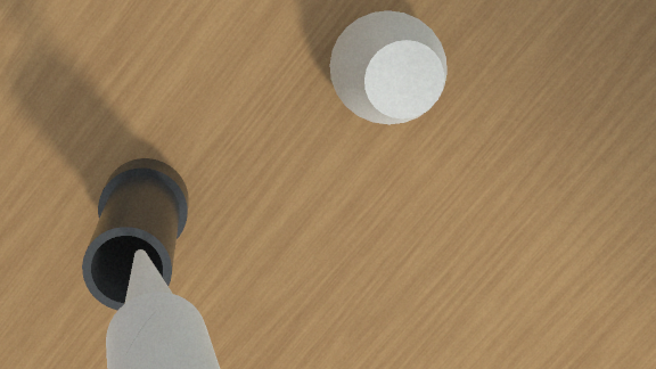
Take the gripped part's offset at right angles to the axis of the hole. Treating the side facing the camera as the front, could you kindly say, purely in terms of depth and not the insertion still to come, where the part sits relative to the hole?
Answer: In front of it
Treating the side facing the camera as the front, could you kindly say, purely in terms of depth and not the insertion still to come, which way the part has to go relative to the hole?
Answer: Toward the back
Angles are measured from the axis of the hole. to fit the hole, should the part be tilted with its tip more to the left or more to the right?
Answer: right
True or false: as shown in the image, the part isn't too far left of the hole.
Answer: True
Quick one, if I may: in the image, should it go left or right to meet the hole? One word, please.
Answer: left
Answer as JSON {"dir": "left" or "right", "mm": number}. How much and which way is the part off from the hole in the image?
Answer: {"dir": "right", "mm": 1.9}
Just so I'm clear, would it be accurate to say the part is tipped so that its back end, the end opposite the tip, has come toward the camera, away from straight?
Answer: Yes
